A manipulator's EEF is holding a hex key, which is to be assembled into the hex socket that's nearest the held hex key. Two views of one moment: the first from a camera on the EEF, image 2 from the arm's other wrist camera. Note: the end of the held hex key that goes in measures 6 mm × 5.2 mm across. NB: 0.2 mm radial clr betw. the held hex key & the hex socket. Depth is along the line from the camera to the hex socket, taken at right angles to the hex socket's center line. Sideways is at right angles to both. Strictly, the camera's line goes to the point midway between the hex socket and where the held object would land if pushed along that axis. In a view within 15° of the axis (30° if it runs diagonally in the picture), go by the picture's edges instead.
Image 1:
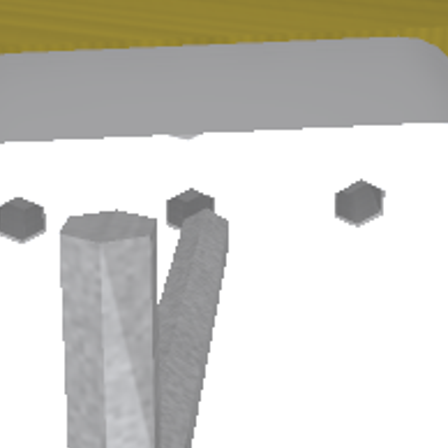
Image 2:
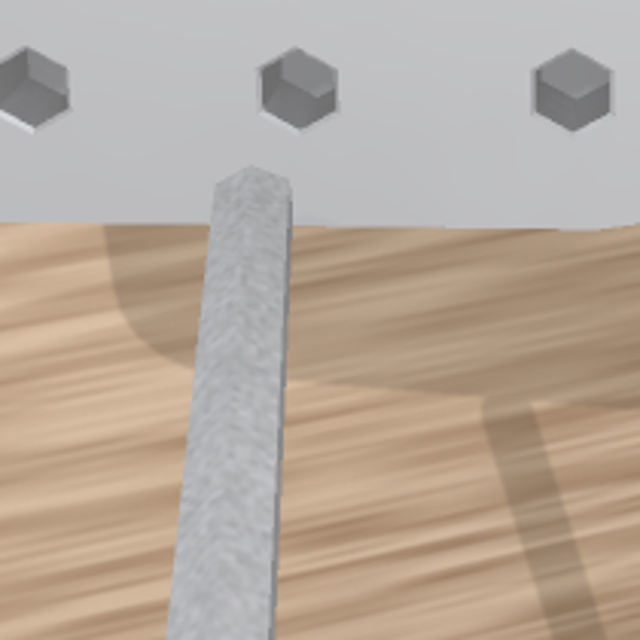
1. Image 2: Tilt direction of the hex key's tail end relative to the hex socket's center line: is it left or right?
Right

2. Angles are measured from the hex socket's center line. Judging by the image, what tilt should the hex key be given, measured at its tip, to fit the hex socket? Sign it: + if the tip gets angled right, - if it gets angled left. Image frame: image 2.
15.7°

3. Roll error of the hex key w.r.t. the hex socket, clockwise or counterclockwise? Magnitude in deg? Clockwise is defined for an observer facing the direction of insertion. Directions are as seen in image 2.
0.0°

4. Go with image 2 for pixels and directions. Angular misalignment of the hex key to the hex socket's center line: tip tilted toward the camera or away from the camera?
Toward

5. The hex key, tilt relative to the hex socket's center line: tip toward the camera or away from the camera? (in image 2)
Toward

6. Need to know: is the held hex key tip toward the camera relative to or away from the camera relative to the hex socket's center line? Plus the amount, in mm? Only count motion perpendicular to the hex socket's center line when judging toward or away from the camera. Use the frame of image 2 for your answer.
Away, 4.0 mm

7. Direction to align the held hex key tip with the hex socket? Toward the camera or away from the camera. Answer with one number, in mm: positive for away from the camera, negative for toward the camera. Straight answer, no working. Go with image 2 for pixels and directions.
-4.0

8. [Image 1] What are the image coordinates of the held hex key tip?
(207, 231)

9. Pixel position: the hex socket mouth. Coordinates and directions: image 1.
(190, 212)

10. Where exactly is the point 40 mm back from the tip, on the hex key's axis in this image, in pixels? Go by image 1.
(168, 387)

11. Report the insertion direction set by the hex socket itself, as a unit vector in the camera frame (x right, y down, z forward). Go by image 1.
[-0.06, -0.55, 0.83]

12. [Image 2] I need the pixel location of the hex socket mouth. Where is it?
(297, 91)

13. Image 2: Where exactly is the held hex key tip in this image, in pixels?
(254, 195)

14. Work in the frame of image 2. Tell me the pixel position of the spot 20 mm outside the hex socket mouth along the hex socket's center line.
(234, 204)

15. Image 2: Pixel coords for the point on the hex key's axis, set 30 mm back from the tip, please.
(227, 554)

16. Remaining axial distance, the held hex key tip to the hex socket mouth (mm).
10.0 mm

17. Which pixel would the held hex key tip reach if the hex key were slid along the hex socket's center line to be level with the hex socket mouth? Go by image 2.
(284, 140)

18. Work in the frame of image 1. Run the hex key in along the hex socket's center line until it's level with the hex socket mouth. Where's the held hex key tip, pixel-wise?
(200, 184)

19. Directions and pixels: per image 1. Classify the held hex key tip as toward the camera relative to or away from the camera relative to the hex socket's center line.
Toward

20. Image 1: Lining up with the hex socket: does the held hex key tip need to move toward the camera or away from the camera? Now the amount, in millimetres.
Away, 3.8 mm

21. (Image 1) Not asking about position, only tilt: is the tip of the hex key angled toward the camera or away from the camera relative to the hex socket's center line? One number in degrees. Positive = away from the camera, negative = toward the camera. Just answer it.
16.7

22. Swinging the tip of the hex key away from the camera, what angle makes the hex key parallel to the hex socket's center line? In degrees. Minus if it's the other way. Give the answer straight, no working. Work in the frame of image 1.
-16.7
